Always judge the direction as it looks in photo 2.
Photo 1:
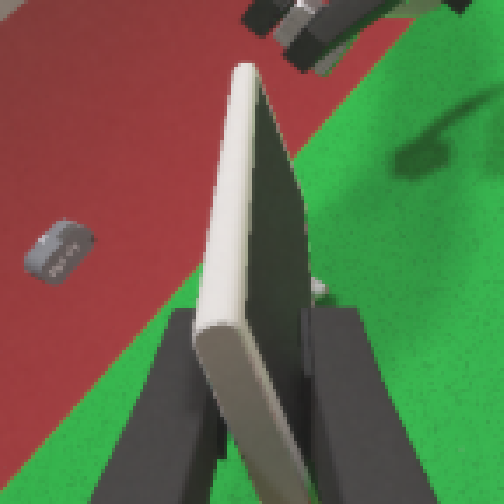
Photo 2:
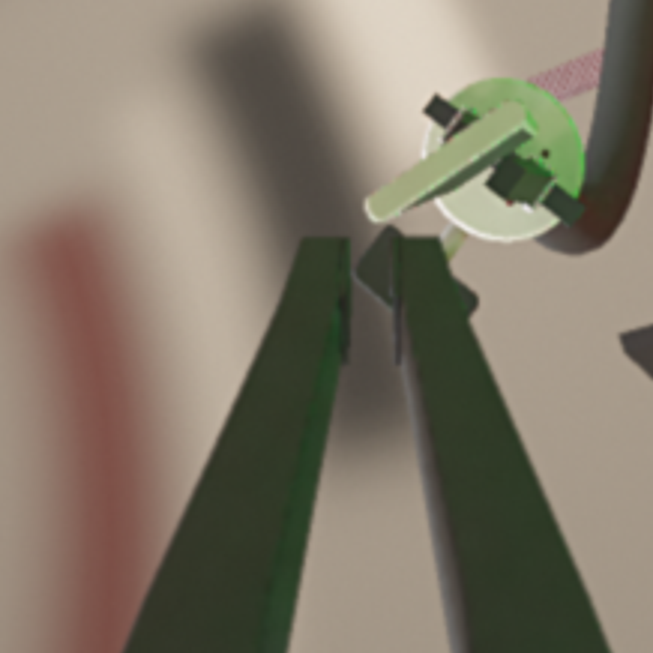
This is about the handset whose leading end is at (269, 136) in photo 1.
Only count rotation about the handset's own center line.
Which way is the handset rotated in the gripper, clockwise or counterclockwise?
clockwise
